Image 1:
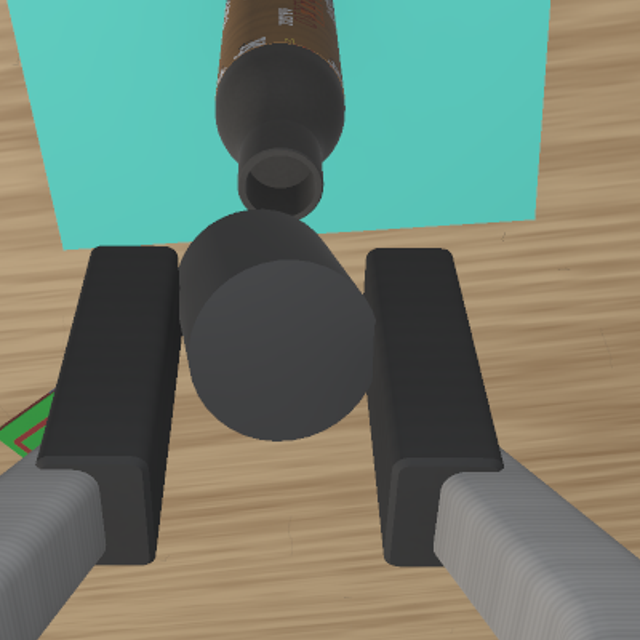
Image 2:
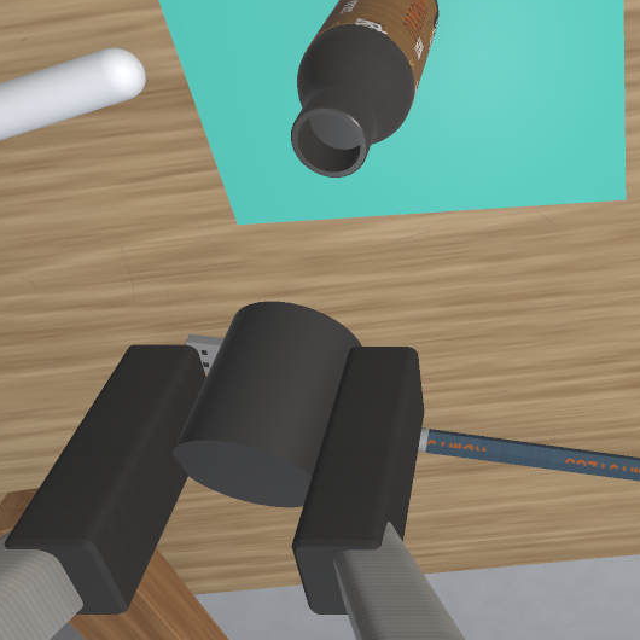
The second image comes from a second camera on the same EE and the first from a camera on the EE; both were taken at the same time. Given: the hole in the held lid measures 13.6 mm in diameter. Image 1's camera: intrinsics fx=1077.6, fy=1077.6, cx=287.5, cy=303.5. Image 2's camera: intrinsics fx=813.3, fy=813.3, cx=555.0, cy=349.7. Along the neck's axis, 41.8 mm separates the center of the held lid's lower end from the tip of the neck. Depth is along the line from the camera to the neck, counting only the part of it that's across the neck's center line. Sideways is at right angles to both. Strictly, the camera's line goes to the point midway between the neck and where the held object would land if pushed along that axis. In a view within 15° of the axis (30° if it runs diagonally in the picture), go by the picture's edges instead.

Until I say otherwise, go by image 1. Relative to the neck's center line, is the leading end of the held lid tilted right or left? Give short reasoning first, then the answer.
Leading end at [256, 288]
20 mm back along its center line: [283, 349]
If it were straight, that would be at [253, 403]
The difference has a component of 30.0 px right
At about 10.29 px/mm, that's 30.0 / 10.29 = 2.9 mm
Its back end leans asin(2.9 / 20) = 8° that way, so its leading end points left
=> Left

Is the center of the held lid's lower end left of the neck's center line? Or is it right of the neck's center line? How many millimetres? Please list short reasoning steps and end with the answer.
Leading end at [256, 288], neck at [280, 187]
Gap along the axis ≈ 41.8 mm
Pushed straight on, it lands at [261, 124]
Its miss has a component of 20.1 px left
Scale that way ≈ 6.76 px/mm
Offset = 20.1 / 6.76 = 3.0 mm
=> Left, 3.0 mm

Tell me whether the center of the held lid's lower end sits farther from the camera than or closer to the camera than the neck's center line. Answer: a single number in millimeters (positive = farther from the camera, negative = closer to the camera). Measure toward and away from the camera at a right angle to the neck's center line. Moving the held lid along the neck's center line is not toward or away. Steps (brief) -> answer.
Image 1: leading end at [256, 288], neck at [280, 187]
Image 2: leading end at [300, 341], neck at [329, 143]
Let g be the gap along the axis, d the offset away from image 1's camera, and s the offset to the right in image 1
s ≈ -3.0 mm
In image 1 it looks 11.3 mm out along the axis: 0.49 g + 0.87 d + 0.02 s = 11.3
In image 2 it looks 26.2 mm out along the axis: 0.47 g - 0.76 d + 0.45 s = 26.2
Solving: g = 41.7 mm, d = -10.4 mm
=> -10.4

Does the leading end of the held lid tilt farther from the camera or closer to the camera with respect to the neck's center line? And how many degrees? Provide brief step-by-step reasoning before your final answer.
If it were straight, the held lid would be seen about 35° from end-on
It's seen about 19° from end-on
Its back end leans 35 - 19 = 16° closer to the camera, so its leading end points farther from the camera
=> Farther, 16°
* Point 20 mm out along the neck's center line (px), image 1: [280, 259]
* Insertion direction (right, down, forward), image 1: [-0.01, -0.58, 0.82]
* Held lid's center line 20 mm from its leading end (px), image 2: [250, 469]
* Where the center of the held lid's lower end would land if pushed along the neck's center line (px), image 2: [354, 197]

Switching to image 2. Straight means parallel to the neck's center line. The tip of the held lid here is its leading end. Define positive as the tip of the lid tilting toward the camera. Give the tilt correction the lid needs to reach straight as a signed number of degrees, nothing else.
-19
